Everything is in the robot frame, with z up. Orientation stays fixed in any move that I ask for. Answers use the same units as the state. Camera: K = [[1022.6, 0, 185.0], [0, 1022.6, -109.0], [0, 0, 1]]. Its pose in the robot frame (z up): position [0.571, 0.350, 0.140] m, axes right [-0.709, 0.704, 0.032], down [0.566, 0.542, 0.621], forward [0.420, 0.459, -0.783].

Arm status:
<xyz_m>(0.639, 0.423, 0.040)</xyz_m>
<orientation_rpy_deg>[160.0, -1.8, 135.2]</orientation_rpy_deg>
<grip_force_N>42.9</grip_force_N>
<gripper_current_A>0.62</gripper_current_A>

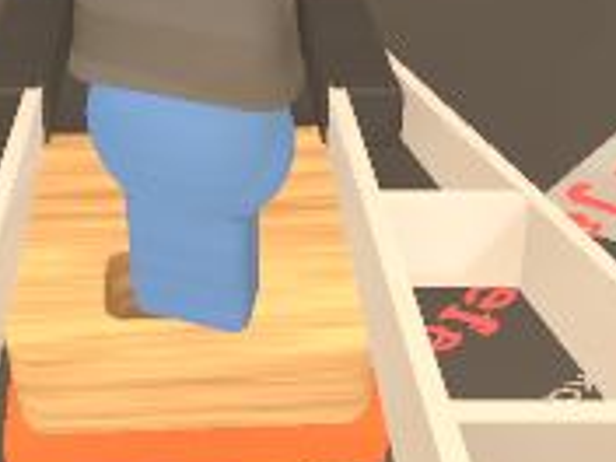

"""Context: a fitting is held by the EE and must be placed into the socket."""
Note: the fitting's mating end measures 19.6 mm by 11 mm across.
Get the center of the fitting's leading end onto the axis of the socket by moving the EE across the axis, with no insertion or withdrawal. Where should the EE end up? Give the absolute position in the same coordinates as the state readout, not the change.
(0.643, 0.419, 0.032)
